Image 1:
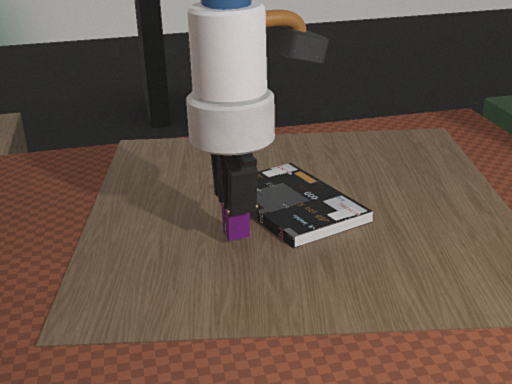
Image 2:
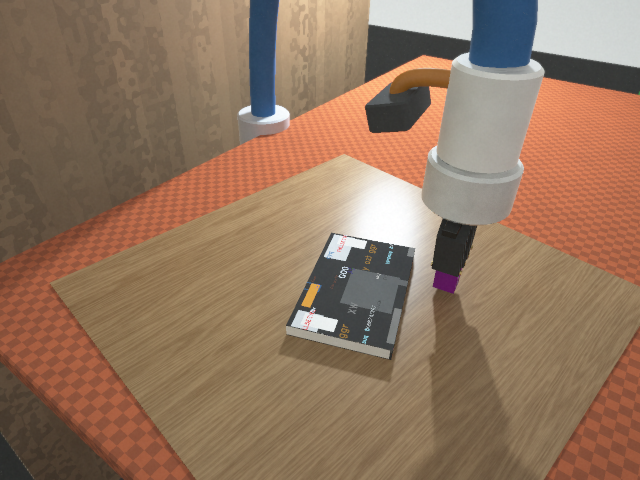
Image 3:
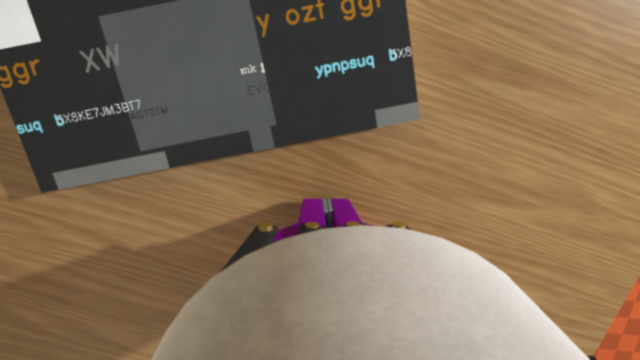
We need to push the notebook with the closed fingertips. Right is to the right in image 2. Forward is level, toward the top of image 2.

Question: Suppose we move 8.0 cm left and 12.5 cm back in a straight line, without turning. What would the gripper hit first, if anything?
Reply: The notebook
